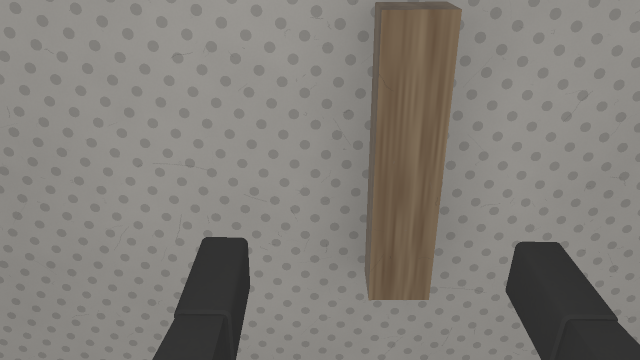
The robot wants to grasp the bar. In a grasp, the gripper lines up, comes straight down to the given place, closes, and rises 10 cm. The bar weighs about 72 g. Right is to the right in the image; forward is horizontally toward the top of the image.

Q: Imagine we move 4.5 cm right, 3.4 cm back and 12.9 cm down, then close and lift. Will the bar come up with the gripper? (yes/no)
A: no

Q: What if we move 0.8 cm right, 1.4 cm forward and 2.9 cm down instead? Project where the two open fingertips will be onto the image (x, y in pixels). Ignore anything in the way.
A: (292, 153) and (511, 156)

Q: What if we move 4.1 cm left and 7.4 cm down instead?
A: (157, 137) and (318, 140)
